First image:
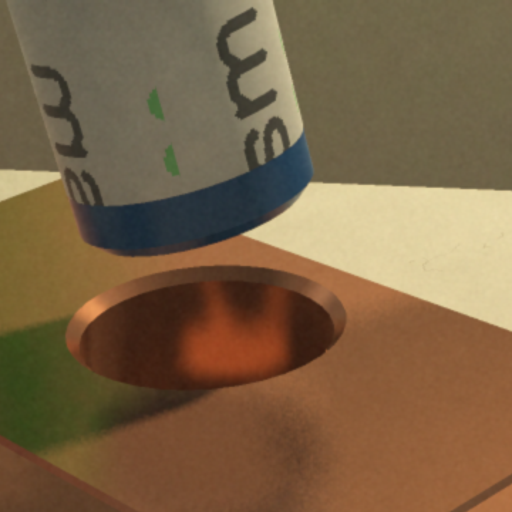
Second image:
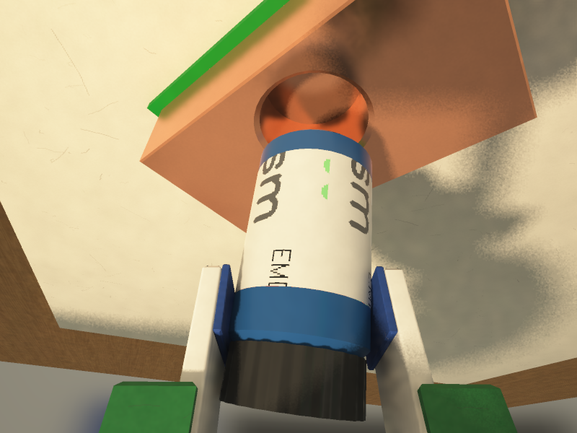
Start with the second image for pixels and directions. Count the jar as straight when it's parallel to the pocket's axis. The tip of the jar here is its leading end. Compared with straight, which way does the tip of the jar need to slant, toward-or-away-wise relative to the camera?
Away from the camera

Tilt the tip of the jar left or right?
Left

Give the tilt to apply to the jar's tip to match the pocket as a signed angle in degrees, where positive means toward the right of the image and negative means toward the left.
-5°

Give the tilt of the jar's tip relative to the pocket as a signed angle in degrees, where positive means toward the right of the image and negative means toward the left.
+5°

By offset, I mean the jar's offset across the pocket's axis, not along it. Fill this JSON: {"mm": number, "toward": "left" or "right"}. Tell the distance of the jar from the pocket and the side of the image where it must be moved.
{"mm": 0.7, "toward": "left"}
